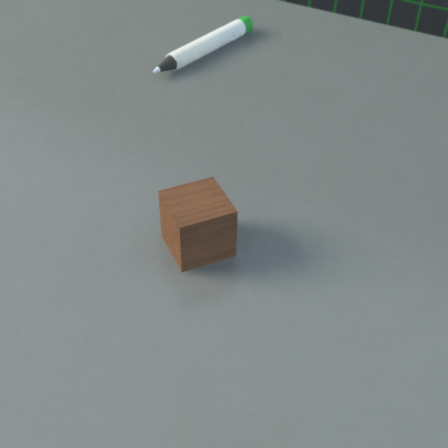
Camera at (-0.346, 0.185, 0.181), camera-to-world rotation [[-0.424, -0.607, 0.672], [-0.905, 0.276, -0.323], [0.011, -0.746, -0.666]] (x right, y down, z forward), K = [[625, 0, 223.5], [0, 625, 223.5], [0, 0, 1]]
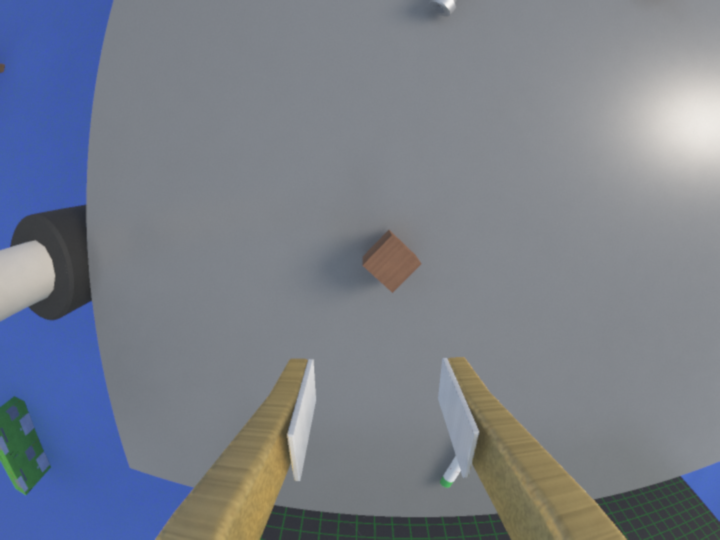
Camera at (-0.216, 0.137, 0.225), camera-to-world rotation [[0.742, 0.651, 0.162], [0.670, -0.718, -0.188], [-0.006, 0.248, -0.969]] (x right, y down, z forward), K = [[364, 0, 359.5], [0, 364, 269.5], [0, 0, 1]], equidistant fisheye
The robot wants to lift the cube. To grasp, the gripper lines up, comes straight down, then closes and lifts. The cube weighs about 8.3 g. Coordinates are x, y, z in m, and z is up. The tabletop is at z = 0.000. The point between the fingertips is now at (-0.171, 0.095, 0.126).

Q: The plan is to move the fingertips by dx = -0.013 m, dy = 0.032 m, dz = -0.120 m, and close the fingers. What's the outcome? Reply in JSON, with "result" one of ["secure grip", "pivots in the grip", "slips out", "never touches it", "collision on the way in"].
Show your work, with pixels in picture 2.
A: Open fingertips: (357, 226) and (422, 226)
Their height above the table: 0.006 m
Way in: clear.
The fingers overlap it by 0.018 m from their tips.
They meet a corner or a slope.
That's too steep for friction to hold.
Answer: {"result": "slips out"}

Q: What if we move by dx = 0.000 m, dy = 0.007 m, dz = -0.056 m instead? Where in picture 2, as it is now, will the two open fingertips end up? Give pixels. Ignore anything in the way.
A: (339, 305) and (426, 304)

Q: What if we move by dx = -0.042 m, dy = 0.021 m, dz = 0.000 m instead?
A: (250, 245) and (390, 244)
